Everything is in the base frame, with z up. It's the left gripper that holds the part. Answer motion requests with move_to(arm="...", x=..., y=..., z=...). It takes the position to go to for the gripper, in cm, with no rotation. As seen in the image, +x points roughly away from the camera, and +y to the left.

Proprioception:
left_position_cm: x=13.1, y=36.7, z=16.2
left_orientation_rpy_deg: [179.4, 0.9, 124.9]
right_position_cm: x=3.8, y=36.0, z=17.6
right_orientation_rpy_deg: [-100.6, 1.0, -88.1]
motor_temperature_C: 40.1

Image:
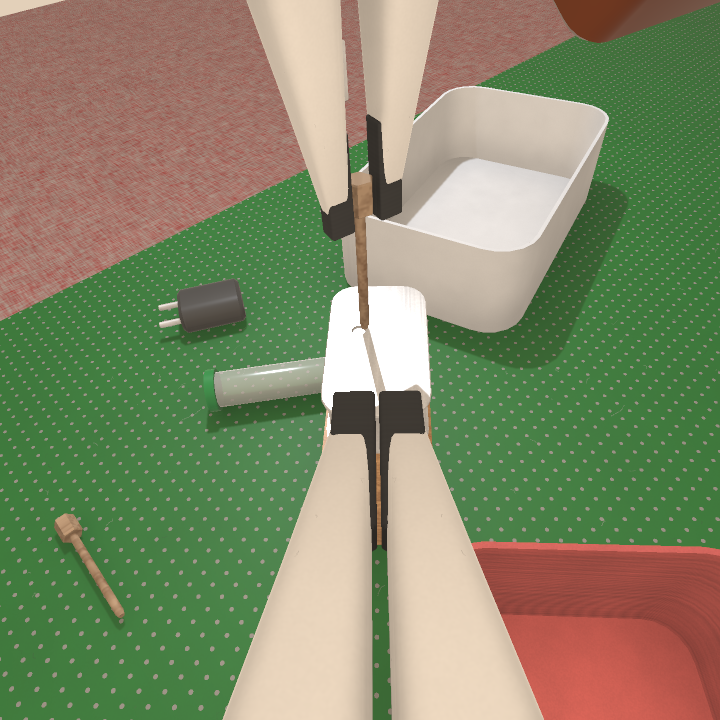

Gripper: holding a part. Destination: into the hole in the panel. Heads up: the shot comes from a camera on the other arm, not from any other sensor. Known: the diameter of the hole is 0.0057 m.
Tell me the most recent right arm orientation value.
[-100.6, 1.0, -88.1]
